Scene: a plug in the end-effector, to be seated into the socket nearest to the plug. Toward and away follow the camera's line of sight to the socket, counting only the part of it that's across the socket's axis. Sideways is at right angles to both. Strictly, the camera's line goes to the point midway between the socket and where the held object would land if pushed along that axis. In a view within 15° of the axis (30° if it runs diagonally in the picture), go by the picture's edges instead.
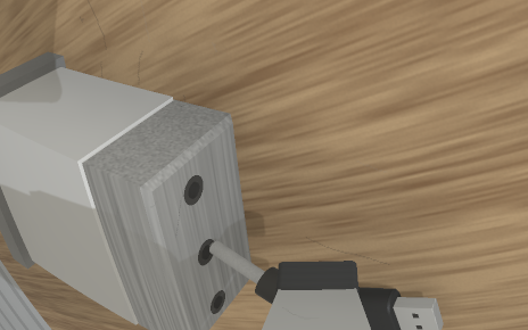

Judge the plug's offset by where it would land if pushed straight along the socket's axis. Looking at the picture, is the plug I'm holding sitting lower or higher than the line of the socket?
higher
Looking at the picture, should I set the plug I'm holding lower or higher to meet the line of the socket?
lower
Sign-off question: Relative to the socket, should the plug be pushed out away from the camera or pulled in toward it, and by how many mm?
In toward the camera, 1 mm
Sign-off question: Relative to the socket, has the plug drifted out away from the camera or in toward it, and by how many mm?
Out away from the camera, 1 mm
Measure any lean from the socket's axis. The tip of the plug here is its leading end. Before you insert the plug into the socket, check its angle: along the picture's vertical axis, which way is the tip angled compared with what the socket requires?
Up
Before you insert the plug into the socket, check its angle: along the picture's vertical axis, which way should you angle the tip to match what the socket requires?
Down
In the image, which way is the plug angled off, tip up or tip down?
Tip up
